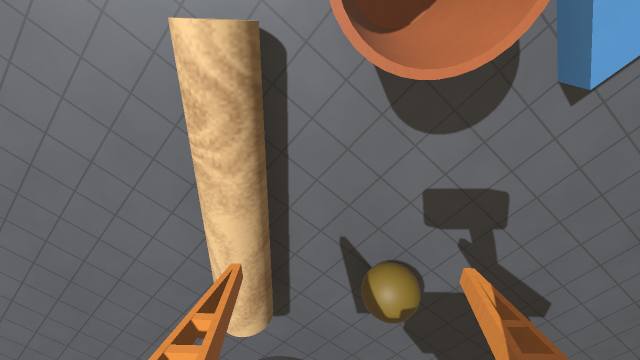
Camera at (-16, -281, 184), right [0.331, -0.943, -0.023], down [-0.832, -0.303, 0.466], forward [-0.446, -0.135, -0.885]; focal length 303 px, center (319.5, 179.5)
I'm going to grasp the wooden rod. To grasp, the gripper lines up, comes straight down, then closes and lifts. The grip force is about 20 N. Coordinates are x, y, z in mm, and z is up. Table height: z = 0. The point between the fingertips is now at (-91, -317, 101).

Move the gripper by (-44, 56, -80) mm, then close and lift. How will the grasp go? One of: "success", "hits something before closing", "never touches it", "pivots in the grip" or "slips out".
success

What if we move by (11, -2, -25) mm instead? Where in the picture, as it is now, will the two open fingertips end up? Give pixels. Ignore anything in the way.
(266, 210) and (455, 213)

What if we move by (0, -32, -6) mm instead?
(322, 281) and (526, 285)

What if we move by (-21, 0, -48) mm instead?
(255, 233) and (405, 236)

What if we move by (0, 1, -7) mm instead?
(244, 257) and (452, 261)

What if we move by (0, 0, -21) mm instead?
(254, 234) and (442, 238)

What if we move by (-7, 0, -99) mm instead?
(276, 170) and (397, 172)

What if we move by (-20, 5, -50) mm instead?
(248, 227) and (397, 230)

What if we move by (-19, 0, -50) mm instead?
(257, 228) and (406, 230)
